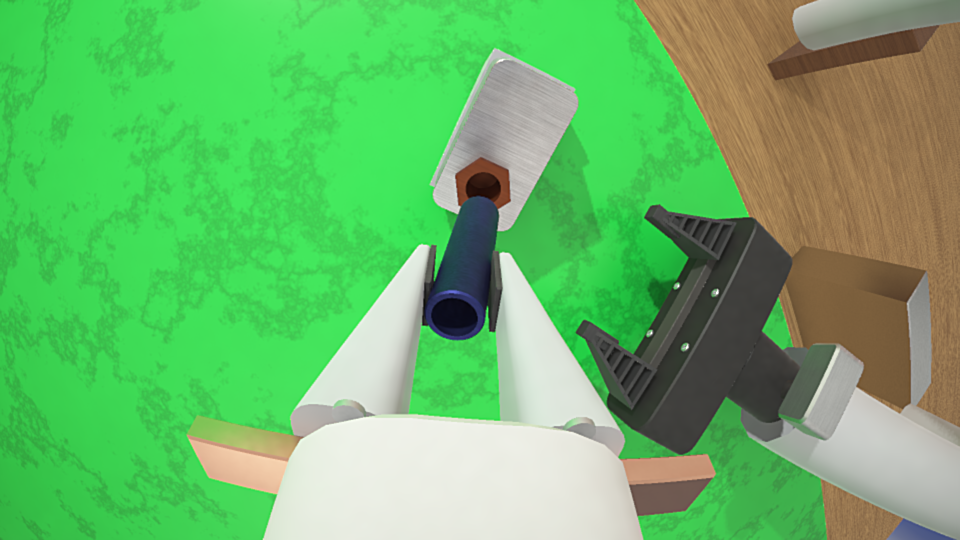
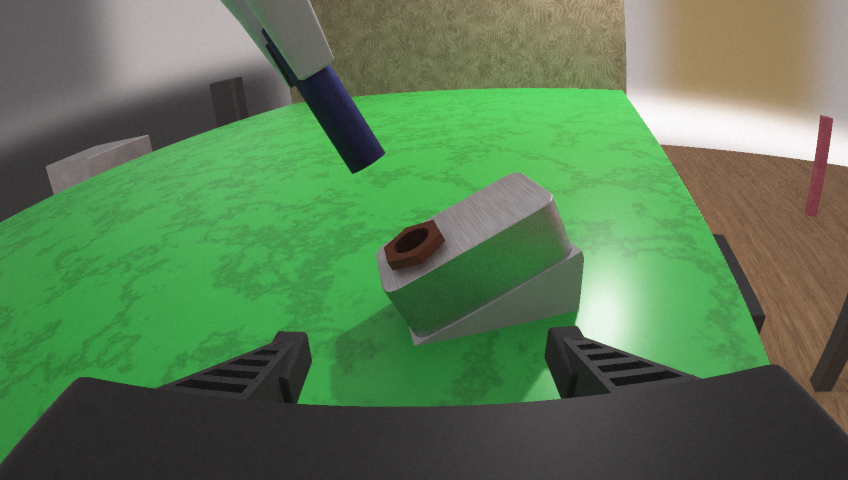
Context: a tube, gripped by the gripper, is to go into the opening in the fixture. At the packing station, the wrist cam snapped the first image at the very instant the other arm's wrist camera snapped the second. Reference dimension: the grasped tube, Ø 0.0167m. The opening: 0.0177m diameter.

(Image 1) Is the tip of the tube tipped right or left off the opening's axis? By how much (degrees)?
6° right
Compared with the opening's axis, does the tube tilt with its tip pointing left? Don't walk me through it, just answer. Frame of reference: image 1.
No
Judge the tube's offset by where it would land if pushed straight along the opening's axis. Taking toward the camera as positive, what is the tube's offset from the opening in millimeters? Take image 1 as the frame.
2.6 mm
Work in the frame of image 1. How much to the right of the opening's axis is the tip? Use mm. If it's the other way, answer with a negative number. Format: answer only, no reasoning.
-2.3
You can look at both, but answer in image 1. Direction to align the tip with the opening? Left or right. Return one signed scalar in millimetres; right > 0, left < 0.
2.3
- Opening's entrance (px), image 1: (483, 189)
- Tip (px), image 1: (478, 215)
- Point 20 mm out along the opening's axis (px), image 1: (483, 204)
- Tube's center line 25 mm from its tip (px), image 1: (472, 242)
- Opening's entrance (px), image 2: (411, 240)
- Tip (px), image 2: (368, 162)
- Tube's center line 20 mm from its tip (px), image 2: (342, 122)
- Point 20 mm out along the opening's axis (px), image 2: (389, 204)
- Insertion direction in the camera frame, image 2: [0.46, 0.77, 0.44]
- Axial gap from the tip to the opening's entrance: 39.5 mm
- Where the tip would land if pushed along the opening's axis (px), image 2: (412, 236)
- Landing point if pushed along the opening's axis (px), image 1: (478, 184)
